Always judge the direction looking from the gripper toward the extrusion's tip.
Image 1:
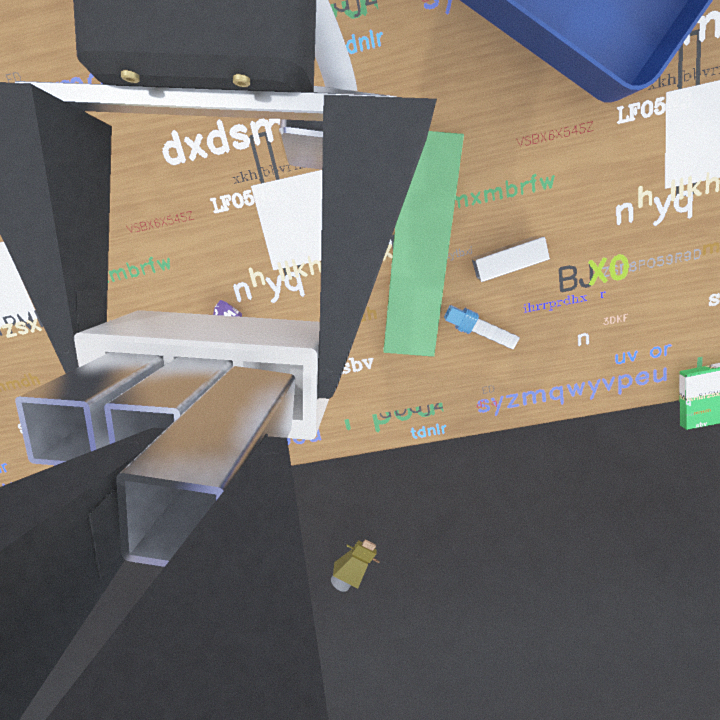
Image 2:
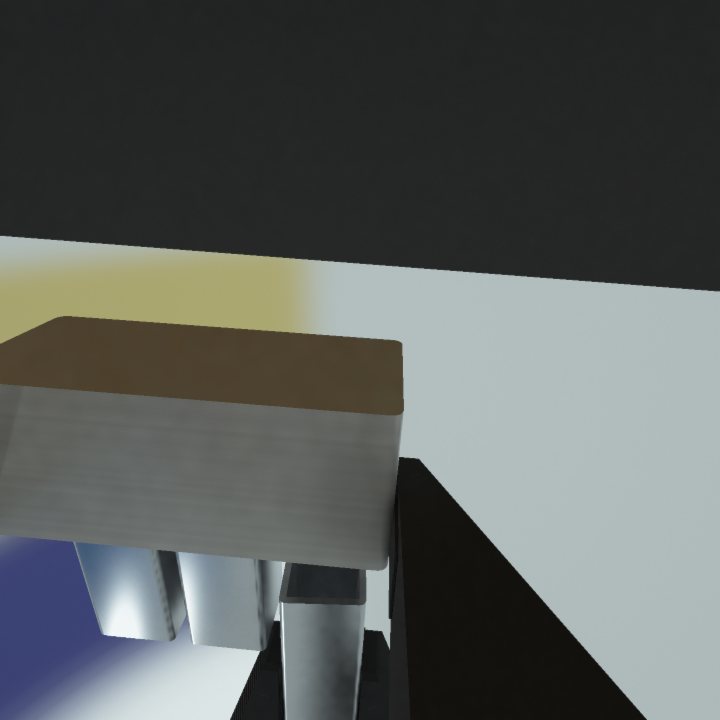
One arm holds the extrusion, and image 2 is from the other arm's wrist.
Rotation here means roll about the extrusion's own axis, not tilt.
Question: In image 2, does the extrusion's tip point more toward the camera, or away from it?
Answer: toward
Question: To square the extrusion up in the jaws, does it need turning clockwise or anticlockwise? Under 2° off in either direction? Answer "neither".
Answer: anticlockwise
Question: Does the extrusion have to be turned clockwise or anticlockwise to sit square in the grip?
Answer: anticlockwise
